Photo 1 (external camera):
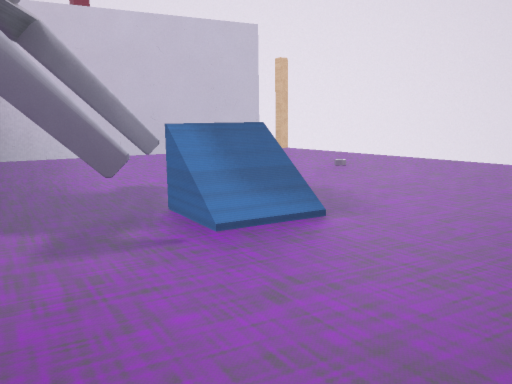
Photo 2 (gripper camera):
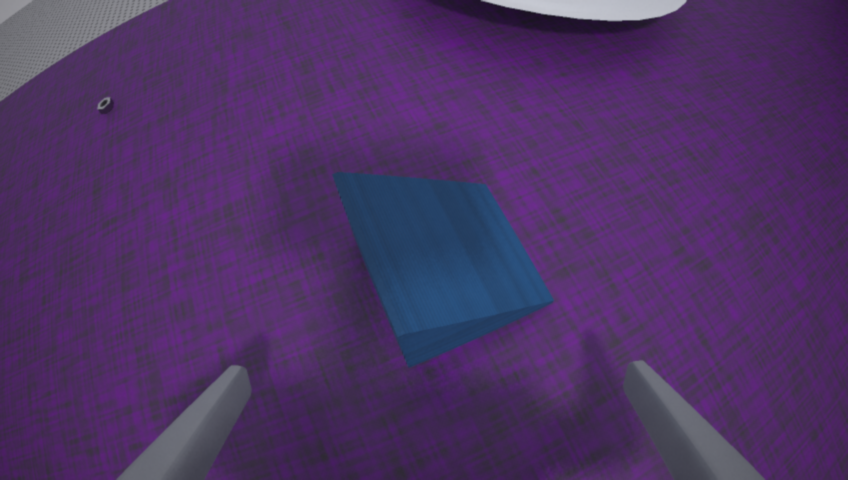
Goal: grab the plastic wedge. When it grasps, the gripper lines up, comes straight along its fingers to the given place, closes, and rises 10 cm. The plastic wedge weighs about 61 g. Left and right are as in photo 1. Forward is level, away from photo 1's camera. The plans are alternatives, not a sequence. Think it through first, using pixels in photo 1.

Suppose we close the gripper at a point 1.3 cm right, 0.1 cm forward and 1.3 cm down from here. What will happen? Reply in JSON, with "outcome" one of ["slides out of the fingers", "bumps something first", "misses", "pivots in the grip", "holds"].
Open fingertips: (178, 171) and (162, 204)
Their height above the table: 1.3 cm
Way in: clear.
The fingers overlap it by 0.9 cm from their tips.
They meet a corner or a slope.
That's too steep for friction to hold.
Answer: {"outcome": "slides out of the fingers"}

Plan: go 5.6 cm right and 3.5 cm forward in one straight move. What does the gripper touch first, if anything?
Path of the gripper's tip: (141, 156) to (263, 149)
Height above the table: 2.7 cm to 2.7 cm
Nothing is in the way.
Answer: Nothing
